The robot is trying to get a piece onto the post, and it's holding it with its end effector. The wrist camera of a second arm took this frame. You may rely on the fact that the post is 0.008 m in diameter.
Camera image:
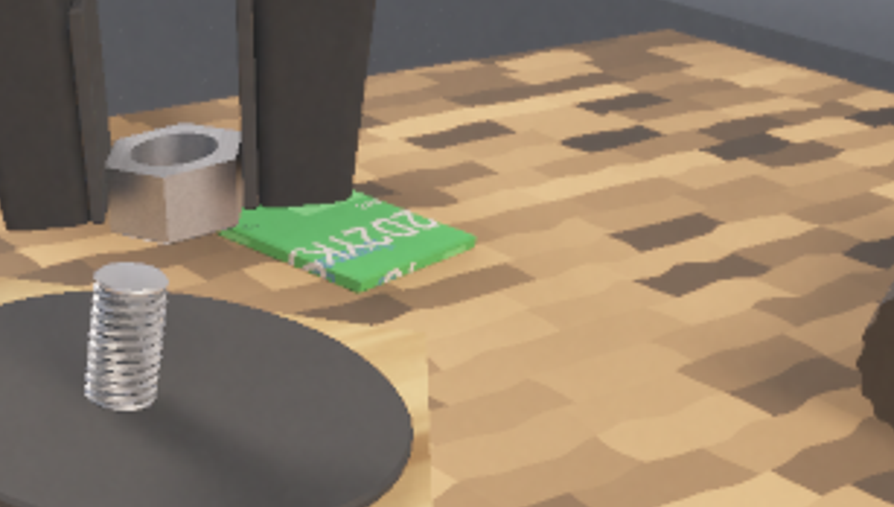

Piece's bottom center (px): [178, 216]
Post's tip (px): [131, 276]
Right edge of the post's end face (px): [168, 279]
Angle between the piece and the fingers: 0°
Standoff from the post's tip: 6 mm
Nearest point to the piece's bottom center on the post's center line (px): [136, 222]
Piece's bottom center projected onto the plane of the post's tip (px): [172, 269]
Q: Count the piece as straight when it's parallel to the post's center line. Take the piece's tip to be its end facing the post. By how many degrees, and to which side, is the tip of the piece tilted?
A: 10° to the right
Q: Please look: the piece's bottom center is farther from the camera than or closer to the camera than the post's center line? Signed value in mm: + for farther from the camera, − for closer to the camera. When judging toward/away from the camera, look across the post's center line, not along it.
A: 3
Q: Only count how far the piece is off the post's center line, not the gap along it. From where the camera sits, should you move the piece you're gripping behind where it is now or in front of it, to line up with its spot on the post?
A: In front
